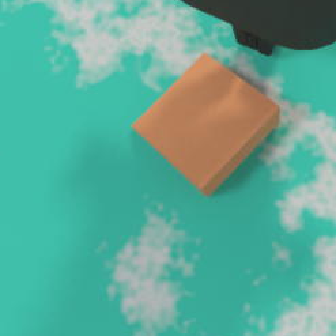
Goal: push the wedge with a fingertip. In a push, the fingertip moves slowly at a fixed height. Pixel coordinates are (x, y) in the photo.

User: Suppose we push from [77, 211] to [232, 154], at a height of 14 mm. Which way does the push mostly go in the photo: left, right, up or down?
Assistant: right

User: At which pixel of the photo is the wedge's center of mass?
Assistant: [214, 129]

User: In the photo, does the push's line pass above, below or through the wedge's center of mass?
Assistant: Below it

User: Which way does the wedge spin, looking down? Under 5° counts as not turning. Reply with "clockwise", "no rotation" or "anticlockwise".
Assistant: anticlockwise
